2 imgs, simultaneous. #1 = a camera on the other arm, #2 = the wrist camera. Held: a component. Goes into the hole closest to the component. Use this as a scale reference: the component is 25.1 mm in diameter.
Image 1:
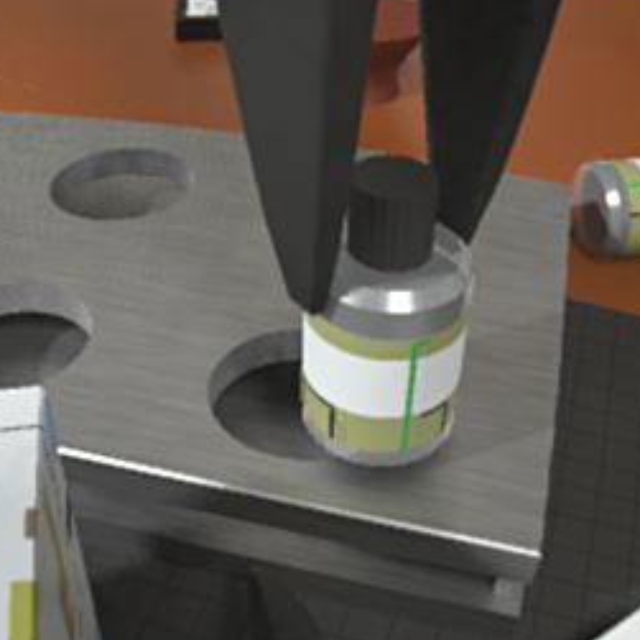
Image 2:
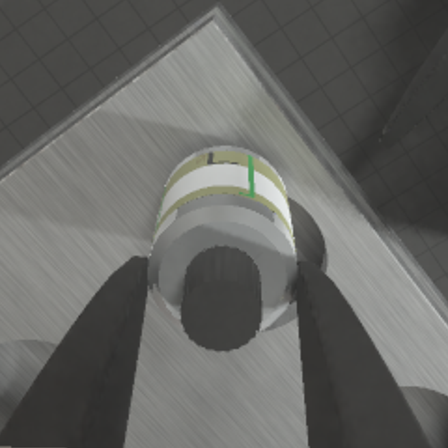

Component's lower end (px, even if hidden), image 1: (377, 419)
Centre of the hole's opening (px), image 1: (304, 389)
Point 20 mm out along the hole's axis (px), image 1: (307, 297)
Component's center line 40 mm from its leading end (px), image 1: (391, 216)
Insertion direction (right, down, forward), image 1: [0.04, 0.69, 0.72]
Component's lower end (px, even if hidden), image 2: (225, 201)
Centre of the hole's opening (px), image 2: (245, 261)
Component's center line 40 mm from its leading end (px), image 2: (222, 295)
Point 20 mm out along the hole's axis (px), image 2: (244, 308)
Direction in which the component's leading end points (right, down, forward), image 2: [-0.04, -0.34, 0.94]
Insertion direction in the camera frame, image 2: [-0.01, -0.34, 0.94]
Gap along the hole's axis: 1.6 mm
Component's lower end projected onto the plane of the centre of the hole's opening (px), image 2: (225, 198)
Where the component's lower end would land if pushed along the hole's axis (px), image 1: (376, 425)
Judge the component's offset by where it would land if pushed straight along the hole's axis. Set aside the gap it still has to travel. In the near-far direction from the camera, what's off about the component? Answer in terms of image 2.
It's too near the camera.
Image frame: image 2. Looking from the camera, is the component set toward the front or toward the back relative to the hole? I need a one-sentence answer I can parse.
It is set toward the front.
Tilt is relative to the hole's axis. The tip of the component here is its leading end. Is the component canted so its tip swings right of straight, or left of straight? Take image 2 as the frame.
Left
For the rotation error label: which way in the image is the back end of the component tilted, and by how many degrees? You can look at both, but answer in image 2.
Right, 2°
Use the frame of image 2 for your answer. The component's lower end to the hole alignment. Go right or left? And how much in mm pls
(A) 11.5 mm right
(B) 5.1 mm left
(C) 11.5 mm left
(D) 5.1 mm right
D
